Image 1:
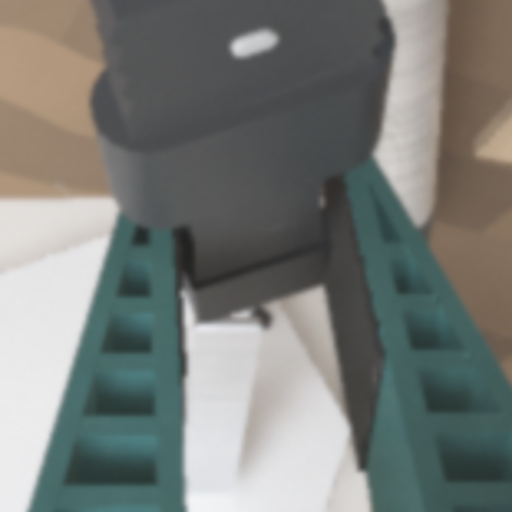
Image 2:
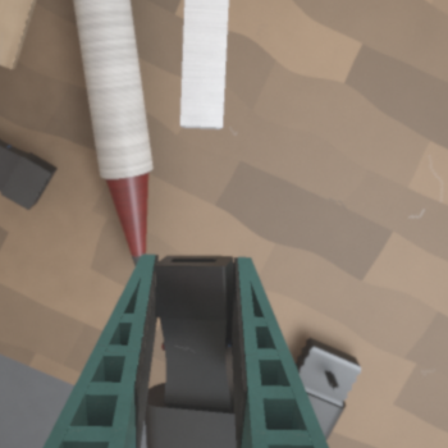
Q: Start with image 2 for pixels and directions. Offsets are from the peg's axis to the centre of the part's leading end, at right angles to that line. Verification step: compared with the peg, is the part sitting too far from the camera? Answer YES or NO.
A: NO

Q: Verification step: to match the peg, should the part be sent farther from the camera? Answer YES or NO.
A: YES

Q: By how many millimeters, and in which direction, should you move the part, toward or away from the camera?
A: 9 mm away from the camera

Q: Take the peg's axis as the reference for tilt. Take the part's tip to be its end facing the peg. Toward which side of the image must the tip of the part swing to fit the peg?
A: Right

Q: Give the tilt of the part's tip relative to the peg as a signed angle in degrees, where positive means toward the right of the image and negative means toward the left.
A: -6°

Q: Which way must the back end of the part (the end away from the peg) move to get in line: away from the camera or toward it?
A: Away from the camera
